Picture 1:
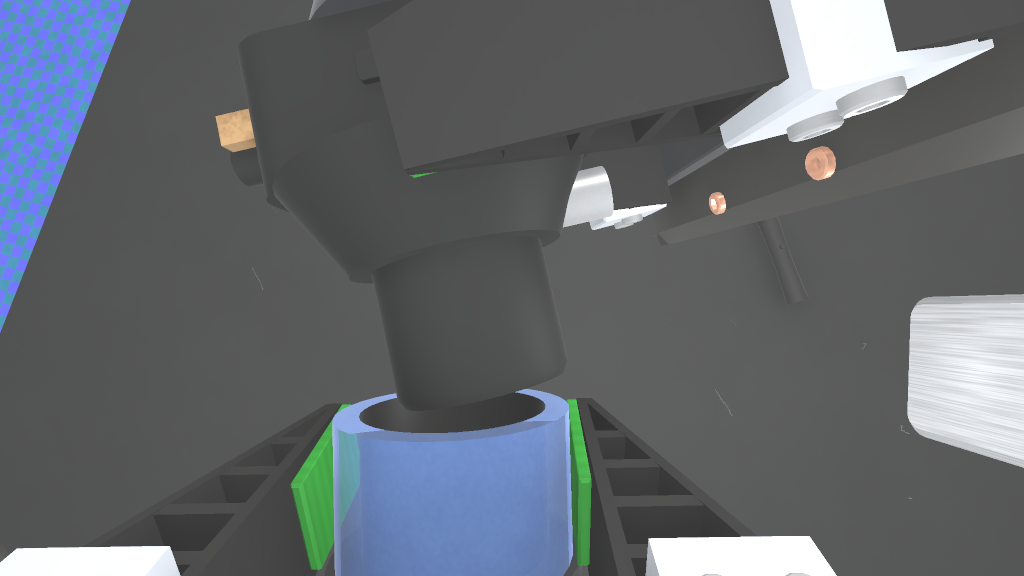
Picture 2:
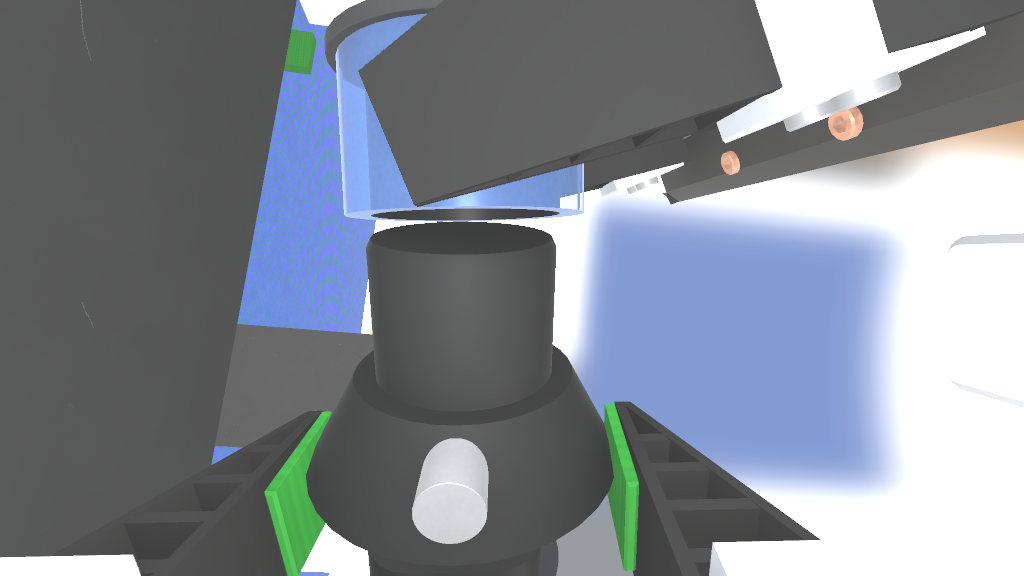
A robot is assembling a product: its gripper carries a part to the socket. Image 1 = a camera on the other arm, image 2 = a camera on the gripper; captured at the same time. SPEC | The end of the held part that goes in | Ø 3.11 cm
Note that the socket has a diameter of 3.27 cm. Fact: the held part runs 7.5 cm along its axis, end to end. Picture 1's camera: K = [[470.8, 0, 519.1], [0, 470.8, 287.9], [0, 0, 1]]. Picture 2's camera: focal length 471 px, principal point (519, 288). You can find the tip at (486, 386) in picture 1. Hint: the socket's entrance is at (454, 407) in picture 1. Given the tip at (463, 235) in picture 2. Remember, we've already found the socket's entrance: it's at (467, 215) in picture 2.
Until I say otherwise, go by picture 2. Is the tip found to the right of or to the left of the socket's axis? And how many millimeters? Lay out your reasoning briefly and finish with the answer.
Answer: Tip at (463, 235), socket at (467, 215)
Gap along the axis ≈ 3.6 mm
Pushed straight in, it lands at (462, 213)
Its miss has a component of 4.8 px left
Scale that way ≈ 5.88 px/mm
Offset = 4.8 / 5.88 = 0.8 mm
Answer: 0.8 mm left
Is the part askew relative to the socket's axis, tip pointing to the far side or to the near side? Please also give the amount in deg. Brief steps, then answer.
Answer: Tip at (463, 235)
50 mm back along its center line: (467, 487)
If it were straight, that would be at (471, 521)
The difference has a component of 29.0 px to the far side
At about 2.92 px/mm, that's 29.0 / 2.92 = 9.9 mm
Its back end leans asin(9.9 / 50) = 11° that way, so its tip points to the near side
Answer: 11° to the near side
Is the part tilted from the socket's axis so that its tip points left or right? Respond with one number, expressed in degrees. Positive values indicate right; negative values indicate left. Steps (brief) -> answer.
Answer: Tip at (463, 235)
50 mm back along its center line: (467, 487)
If it were straight, that would be at (471, 521)
The difference has a component of 3.8 px left
At about 5.42 px/mm, that's 3.8 / 5.42 = 0.7 mm
Its back end leans asin(0.7 / 50) = 1° that way, so its tip points right
Answer: 1
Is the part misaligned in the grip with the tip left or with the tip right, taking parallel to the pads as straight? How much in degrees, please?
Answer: 4° right
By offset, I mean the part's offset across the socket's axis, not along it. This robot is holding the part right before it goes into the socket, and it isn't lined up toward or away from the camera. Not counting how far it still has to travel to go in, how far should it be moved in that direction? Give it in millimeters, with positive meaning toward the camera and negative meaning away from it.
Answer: -5.7 mm
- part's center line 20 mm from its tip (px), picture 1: (462, 278)
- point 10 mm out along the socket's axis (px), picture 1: (453, 351)
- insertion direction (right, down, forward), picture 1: [0.03, 1.00, -0.02]
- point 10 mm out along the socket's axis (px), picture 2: (469, 271)
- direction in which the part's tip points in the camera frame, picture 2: [0.02, -0.96, -0.29]
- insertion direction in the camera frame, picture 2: [-0.02, -1.00, -0.09]
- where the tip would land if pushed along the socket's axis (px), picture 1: (486, 406)
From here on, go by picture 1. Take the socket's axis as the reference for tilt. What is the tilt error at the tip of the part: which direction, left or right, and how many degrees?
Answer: Right, 11°
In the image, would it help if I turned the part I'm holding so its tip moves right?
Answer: No
